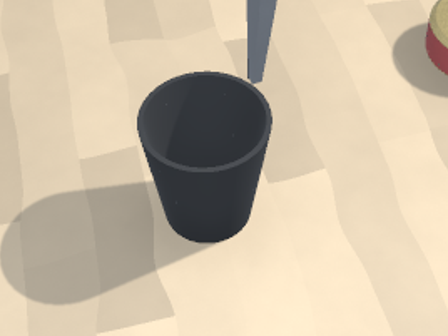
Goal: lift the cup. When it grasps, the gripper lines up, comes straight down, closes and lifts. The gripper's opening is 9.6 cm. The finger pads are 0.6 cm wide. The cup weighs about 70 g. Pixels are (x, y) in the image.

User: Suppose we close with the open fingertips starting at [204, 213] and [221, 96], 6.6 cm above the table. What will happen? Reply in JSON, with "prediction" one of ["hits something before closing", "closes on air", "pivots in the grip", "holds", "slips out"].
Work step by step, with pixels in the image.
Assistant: Way in: clear.
The fingers overlap it by 2.4 cm from their tips.
Width at the pads: 8.2 cm
Once gripped, the pads press on it head-on.
Weight: about 70 g
Center of mass: [206, 168], 0.5 cm horizontally from the middle of where it's gripped
The pads can hold that.
Answer: {"prediction": "holds"}
